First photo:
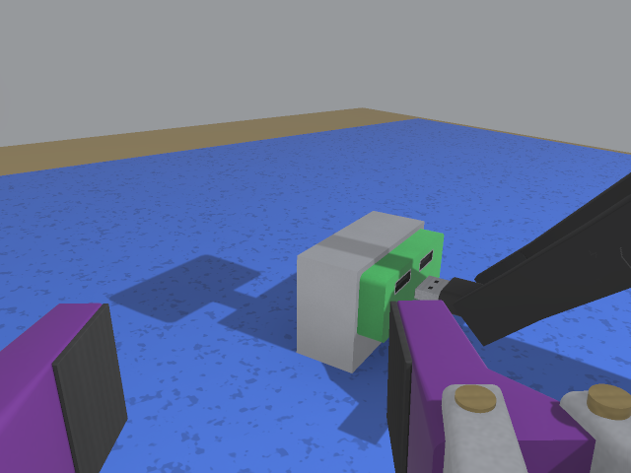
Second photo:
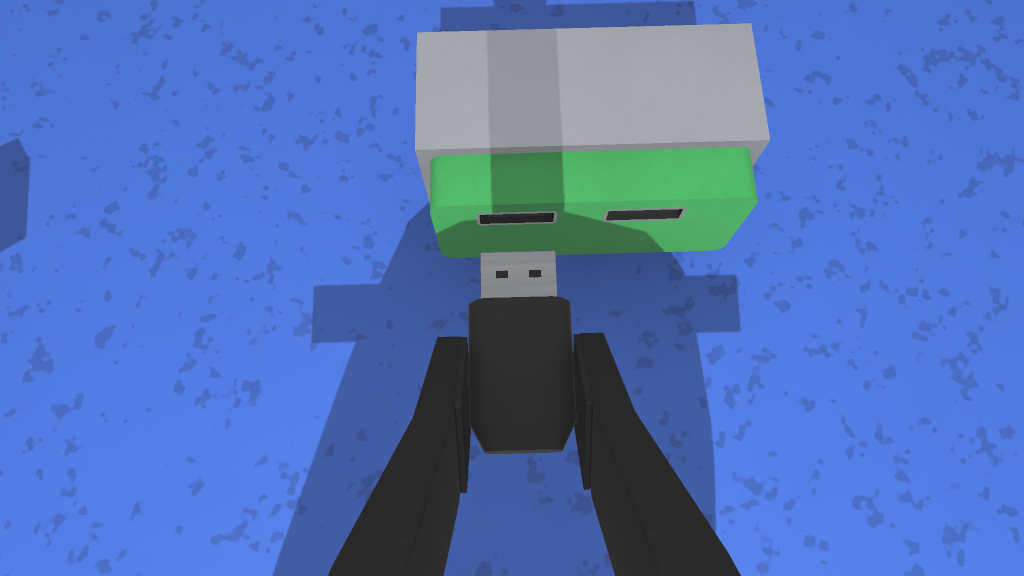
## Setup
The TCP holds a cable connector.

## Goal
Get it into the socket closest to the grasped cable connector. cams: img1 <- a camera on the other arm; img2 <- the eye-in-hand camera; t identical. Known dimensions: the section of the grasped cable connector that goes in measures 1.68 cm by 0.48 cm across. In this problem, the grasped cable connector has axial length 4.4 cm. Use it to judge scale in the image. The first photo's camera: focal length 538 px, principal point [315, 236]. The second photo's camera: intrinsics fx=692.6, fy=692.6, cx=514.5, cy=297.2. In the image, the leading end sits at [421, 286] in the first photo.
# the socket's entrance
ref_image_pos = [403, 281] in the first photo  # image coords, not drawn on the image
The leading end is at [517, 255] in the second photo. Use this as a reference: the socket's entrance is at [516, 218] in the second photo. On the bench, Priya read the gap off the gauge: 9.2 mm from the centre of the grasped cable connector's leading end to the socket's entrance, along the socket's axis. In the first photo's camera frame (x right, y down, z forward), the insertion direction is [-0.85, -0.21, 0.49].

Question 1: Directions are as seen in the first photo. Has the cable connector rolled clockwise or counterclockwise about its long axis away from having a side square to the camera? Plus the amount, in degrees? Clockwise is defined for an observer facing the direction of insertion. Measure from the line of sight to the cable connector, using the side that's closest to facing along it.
27.2° counterclockwise
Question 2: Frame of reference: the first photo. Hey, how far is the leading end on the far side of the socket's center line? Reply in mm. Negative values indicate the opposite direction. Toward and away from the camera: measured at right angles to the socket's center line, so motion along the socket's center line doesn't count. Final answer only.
-0.1
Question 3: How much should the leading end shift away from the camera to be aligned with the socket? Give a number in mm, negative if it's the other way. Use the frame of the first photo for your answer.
0.1
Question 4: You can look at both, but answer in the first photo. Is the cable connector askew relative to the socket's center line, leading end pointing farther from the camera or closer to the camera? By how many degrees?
0.2° farther
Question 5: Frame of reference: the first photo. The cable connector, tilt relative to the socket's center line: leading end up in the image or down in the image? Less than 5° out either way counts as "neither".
neither
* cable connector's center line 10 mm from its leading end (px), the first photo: [442, 292]
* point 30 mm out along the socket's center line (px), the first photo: [466, 298]
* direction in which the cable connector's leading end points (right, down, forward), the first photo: [-0.85, -0.21, 0.49]
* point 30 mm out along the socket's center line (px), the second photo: [520, 343]
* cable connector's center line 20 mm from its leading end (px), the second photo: [520, 339]
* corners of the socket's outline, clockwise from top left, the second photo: [479, 214], [554, 212], [553, 221], [480, 224]
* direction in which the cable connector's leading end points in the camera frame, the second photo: [-0.03, -0.95, 0.31]
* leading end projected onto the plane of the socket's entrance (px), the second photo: [516, 218]
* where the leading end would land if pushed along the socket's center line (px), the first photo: [402, 281]
